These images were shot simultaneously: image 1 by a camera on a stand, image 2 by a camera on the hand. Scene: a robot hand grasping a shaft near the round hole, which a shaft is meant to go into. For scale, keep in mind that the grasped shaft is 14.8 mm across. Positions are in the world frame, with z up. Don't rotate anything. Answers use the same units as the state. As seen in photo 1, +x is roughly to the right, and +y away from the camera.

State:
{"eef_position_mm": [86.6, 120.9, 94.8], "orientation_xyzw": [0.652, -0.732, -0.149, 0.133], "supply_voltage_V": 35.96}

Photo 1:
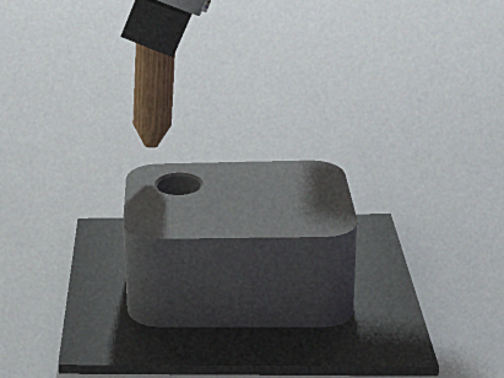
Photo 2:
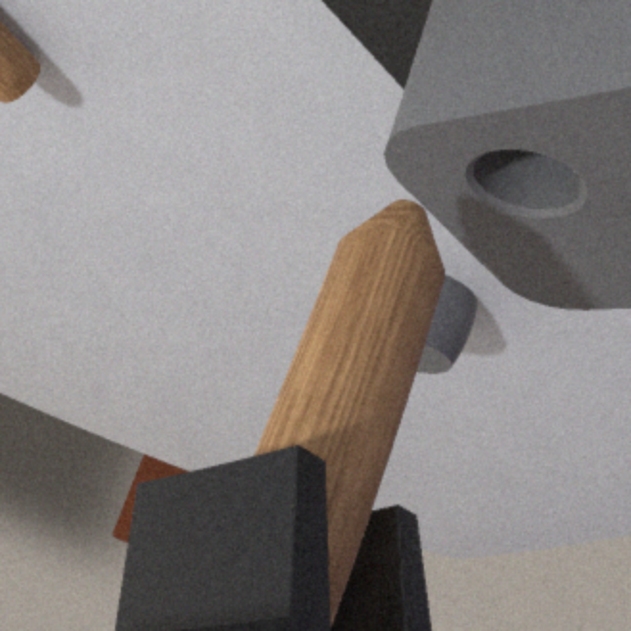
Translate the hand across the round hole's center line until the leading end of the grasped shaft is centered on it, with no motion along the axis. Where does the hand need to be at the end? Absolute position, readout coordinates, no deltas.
[96.7, 109.2, 94.8]
